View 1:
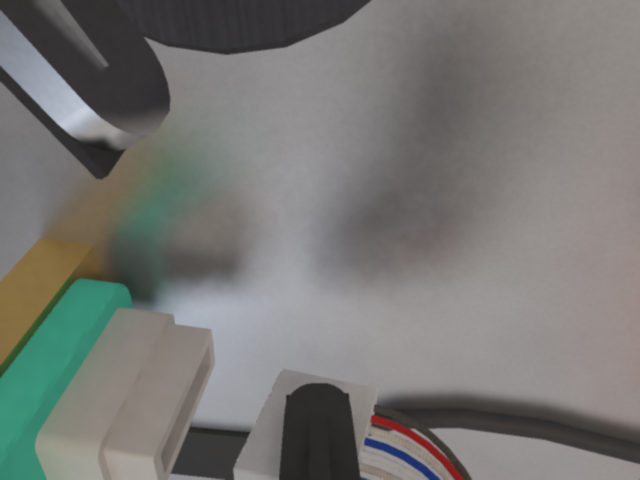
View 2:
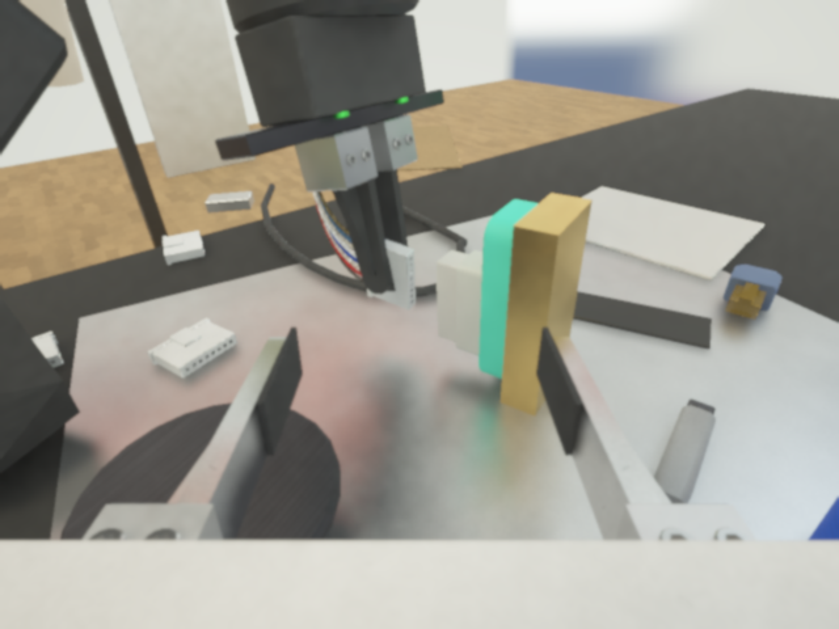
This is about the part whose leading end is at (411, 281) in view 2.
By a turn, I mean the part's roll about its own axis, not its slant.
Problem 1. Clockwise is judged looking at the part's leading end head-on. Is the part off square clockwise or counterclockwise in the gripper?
counterclockwise
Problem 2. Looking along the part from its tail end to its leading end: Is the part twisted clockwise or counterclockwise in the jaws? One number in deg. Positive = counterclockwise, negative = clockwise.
-9.5
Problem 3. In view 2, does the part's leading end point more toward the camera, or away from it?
toward
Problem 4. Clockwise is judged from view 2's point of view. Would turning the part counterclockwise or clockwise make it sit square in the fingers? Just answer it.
clockwise
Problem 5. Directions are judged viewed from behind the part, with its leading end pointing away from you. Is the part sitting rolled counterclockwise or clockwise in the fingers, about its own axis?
clockwise
